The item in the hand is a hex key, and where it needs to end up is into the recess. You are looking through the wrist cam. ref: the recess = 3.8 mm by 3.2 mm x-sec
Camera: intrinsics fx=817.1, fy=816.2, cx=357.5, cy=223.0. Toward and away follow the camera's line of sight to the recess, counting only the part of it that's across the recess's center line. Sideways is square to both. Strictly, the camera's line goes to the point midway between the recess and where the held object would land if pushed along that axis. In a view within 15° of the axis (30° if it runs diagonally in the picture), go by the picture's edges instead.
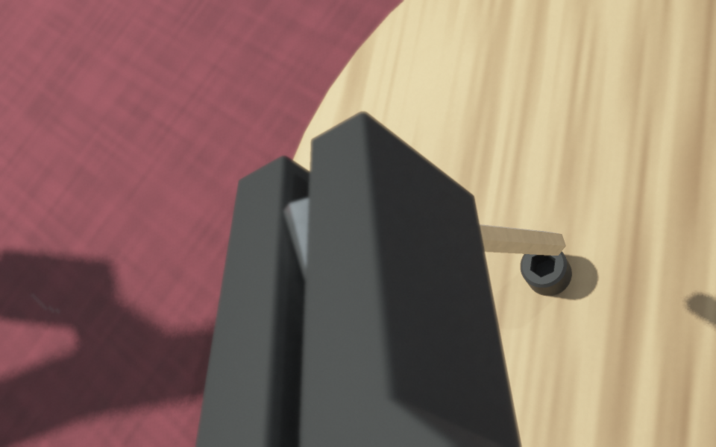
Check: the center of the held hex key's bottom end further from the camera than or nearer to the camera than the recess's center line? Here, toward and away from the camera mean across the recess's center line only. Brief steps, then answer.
Tip at (554, 243), recess at (542, 264)
Gap along the axis ≈ 13.1 mm
Pushed straight in, it lands at (572, 275)
Its miss has a component of 23.6 px nearer to the camera
Scale that way ≈ 7.07 px/mm
Offset = 23.6 / 7.07 = 3.3 mm
So: Nearer
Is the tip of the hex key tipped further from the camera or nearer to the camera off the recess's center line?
Further
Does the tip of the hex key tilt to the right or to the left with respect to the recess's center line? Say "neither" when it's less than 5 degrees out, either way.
Right
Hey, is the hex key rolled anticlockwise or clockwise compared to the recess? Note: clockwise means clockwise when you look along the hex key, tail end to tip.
Anticlockwise
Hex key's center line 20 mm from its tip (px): (474, 237)
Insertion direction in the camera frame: [0.38, 0.34, 0.86]
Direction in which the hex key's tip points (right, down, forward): [0.60, 0.05, 0.80]
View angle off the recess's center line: 20 degrees
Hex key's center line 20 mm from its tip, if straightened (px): (519, 178)
